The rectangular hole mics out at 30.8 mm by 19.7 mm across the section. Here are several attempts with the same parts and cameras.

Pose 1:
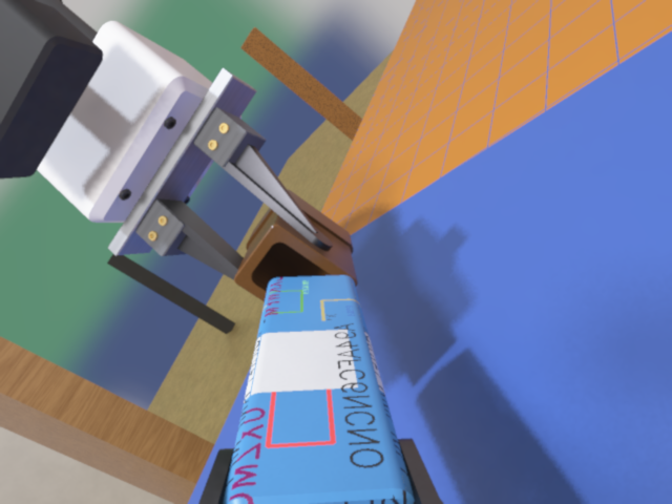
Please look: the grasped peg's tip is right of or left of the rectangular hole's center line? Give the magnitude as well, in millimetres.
Right, 6.1 mm
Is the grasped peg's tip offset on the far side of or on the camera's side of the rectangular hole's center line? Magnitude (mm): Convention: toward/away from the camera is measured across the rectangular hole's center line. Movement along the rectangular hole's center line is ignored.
Far side, 3.3 mm
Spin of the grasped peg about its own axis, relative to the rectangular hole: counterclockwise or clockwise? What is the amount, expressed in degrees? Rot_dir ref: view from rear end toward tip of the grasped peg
Counterclockwise, 38 degrees
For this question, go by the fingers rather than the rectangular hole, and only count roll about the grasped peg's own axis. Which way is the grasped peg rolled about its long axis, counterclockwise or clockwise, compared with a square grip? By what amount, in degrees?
0 degrees
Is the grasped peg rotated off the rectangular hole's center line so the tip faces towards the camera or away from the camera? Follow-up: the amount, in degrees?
0 degrees
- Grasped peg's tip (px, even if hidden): (311, 301)

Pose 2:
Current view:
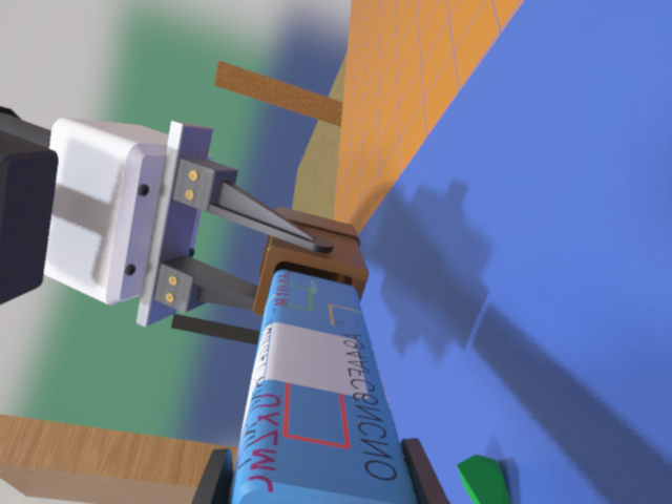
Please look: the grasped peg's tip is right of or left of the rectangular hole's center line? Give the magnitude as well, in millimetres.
0.0 mm
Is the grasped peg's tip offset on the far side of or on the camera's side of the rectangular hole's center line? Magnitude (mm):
Camera's side, 0.1 mm
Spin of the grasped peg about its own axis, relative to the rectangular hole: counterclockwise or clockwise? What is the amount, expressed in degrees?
0 degrees
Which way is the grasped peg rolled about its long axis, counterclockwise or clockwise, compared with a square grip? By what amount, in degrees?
Clockwise, 17 degrees
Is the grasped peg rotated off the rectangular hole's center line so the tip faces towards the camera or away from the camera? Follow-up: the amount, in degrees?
0 degrees
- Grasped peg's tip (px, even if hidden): (311, 301)

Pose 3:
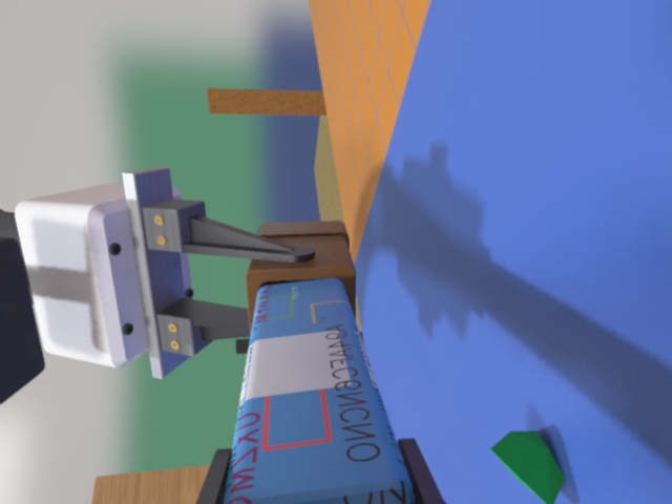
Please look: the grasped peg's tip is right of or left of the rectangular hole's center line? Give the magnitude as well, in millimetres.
Right, 0.1 mm
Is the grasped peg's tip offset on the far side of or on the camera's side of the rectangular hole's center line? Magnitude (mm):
0.0 mm
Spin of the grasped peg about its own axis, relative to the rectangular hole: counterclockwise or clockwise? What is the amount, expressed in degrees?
Counterclockwise, 4 degrees
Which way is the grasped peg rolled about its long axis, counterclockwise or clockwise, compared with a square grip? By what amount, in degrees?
Counterclockwise, 4 degrees
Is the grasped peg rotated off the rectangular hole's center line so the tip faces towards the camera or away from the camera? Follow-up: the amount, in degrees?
Away, 1 degree
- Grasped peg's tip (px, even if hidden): (302, 306)

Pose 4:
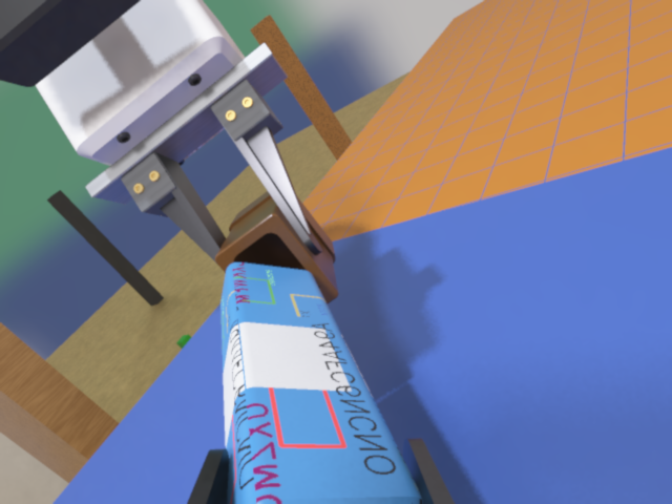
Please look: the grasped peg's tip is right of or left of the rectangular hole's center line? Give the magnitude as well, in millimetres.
Left, 2.8 mm
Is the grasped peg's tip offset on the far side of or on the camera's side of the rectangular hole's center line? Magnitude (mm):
Far side, 3.6 mm
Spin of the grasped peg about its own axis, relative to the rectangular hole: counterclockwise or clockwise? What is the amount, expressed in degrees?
Counterclockwise, 41 degrees
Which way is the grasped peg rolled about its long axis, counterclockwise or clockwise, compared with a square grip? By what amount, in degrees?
Clockwise, 14 degrees
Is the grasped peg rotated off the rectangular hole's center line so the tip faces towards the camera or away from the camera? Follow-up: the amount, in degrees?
Towards, 1 degree
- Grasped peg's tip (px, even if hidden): (267, 291)

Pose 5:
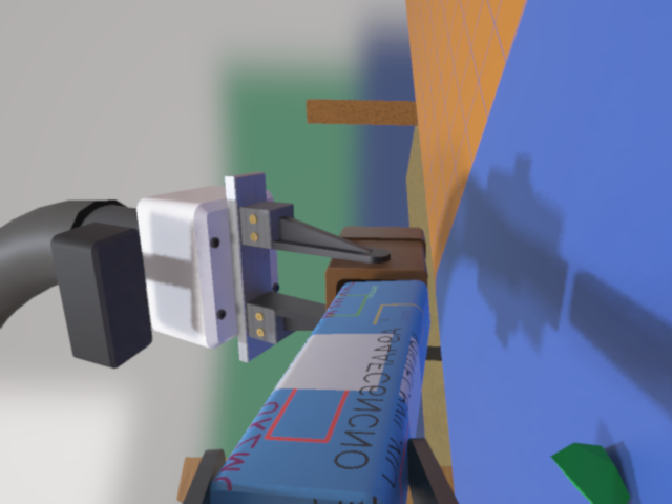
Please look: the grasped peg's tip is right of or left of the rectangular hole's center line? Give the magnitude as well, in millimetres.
Right, 3.8 mm
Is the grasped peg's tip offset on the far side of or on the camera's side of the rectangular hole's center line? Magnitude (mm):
Camera's side, 4.7 mm
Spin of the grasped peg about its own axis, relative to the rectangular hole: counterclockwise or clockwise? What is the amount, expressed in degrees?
Counterclockwise, 6 degrees
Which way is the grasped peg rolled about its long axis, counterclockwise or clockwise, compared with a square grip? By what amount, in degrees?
Counterclockwise, 6 degrees
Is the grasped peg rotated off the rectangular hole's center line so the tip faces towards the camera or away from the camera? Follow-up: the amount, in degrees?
Towards, 1 degree
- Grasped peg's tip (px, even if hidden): (385, 306)

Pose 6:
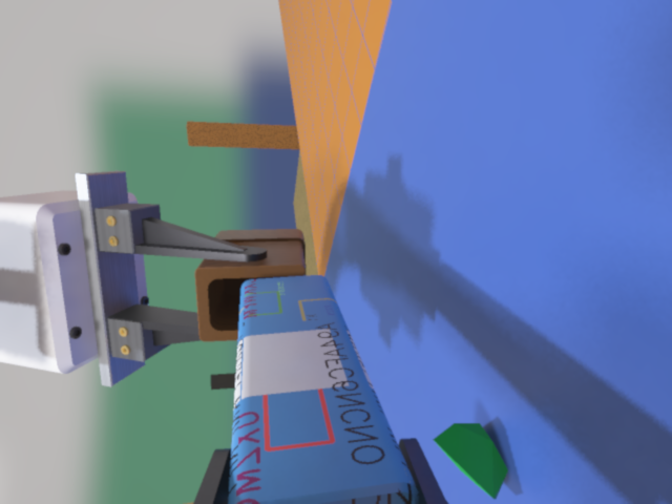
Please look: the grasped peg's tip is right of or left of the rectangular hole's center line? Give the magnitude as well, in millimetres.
Right, 11.8 mm
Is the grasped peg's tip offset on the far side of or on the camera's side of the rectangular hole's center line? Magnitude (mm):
Camera's side, 2.9 mm
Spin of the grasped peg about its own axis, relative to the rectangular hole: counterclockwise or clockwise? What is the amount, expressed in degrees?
Counterclockwise, 1 degree
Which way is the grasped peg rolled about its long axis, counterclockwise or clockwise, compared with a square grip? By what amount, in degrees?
0 degrees
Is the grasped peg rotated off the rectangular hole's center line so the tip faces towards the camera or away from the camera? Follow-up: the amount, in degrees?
Towards, 4 degrees
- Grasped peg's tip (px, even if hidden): (285, 301)

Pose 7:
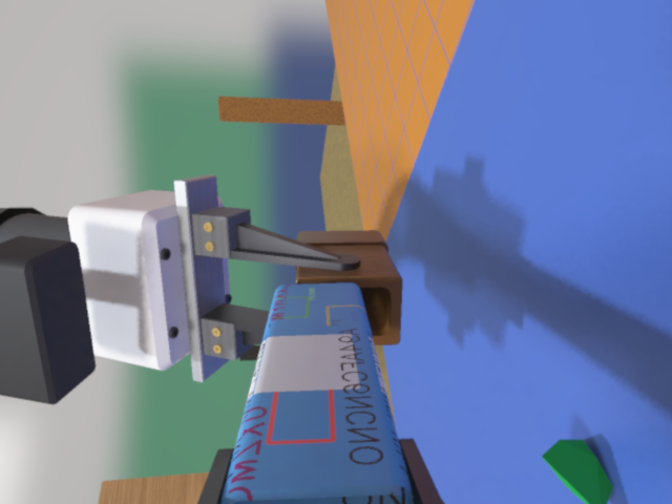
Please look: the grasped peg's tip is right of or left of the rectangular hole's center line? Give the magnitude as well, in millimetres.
Left, 11.1 mm
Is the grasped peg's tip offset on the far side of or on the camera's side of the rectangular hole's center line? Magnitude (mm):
Camera's side, 4.4 mm
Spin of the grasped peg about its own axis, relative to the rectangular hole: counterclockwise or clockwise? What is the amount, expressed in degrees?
Counterclockwise, 1 degree
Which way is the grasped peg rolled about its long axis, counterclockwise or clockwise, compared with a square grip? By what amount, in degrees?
0 degrees
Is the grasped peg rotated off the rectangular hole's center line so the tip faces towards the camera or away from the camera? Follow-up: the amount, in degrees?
Away, 1 degree
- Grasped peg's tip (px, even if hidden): (318, 308)

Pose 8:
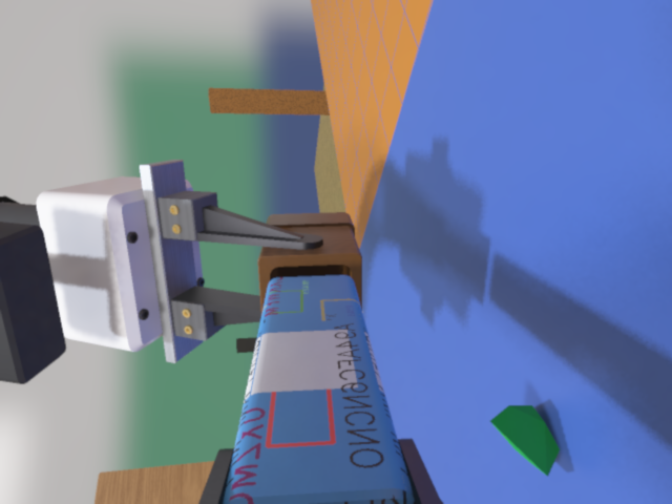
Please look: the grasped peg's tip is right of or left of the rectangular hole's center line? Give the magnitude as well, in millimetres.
0.0 mm
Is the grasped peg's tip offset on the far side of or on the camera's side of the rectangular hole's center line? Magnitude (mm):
0.0 mm
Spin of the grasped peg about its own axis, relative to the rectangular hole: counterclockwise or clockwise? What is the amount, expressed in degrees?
0 degrees
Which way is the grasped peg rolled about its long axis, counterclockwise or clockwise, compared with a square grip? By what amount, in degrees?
0 degrees
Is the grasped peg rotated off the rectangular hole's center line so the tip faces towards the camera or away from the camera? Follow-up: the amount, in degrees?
0 degrees
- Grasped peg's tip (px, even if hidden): (311, 301)
